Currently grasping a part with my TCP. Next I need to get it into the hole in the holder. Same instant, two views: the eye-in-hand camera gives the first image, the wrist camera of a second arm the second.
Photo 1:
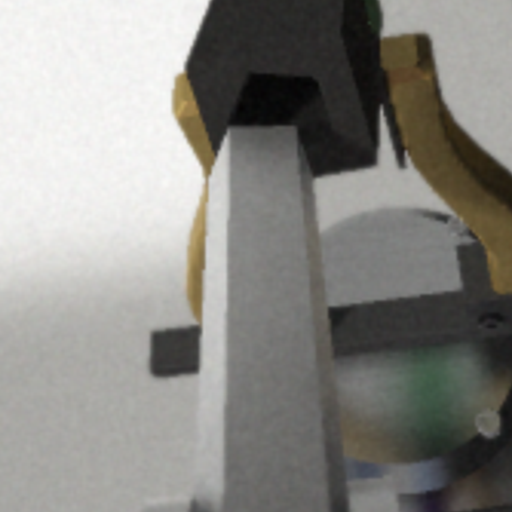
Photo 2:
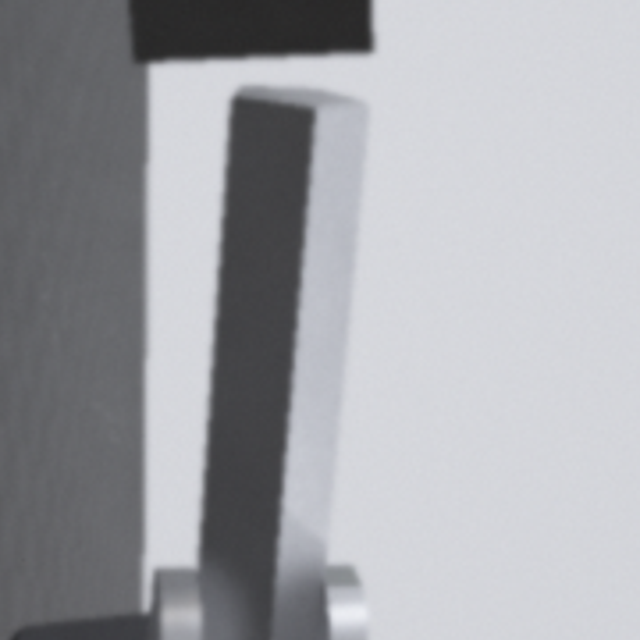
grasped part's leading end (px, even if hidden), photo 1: (261, 162)
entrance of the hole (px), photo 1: (282, 116)
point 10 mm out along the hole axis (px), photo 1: (273, 159)
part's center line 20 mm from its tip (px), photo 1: (265, 269)
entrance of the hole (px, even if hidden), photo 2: (259, 40)
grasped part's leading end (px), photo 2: (294, 95)
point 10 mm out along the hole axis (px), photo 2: (265, 144)
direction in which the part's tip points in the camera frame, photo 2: [0.08, -0.97, -0.23]
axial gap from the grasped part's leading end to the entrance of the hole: 4.7 mm
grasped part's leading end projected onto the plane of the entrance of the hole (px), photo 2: (292, 45)
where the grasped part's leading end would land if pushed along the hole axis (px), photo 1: (265, 142)

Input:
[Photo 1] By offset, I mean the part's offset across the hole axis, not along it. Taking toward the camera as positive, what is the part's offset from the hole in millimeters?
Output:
-4.4 mm

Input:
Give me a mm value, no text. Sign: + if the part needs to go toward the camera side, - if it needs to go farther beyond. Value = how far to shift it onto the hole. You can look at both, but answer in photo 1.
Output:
4.4

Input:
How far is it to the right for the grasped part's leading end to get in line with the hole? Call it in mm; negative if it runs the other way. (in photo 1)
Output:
1.4

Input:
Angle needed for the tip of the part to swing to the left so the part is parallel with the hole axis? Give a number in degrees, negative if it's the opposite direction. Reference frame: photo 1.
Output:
-8

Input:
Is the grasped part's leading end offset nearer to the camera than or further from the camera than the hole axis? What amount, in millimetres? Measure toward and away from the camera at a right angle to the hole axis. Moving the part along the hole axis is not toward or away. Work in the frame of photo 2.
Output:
3.5 mm nearer

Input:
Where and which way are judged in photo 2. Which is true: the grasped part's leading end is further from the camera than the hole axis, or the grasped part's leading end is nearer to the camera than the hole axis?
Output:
nearer
